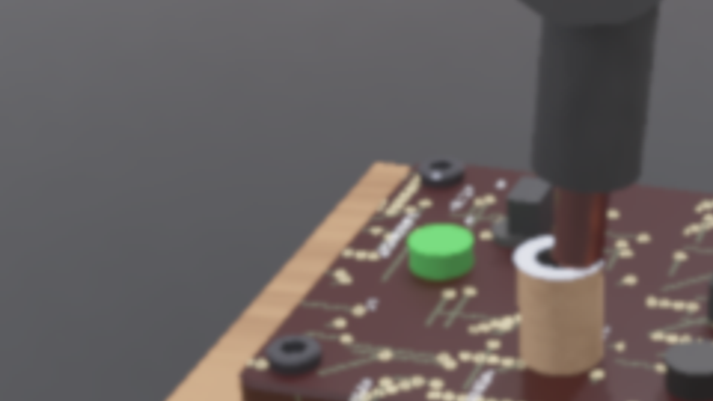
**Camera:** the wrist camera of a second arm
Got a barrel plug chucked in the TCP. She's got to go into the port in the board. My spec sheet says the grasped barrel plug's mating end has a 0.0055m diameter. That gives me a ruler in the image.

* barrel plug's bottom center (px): (576, 262)
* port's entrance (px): (560, 257)
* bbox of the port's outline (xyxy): [532, 244, 587, 270]
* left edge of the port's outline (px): (532, 257)
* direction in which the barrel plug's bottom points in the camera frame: [-0.09, 0.84, 0.53]
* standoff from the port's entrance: 5 mm
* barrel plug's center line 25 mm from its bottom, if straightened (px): (574, 33)
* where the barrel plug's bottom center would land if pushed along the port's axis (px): (577, 300)
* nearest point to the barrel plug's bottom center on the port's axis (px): (559, 219)
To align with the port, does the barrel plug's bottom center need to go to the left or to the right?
left
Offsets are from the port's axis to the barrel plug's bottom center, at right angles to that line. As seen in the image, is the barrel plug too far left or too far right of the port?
Too far right
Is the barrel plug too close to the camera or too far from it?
Too close
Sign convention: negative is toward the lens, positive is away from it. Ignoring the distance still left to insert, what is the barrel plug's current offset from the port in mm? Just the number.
-10
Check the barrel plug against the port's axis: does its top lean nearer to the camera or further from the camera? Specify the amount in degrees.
nearer, 2°
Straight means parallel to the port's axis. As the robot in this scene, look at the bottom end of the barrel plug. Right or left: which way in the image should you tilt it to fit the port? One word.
right
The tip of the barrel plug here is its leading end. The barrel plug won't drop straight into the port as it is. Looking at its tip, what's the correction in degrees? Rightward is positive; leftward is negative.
+5°
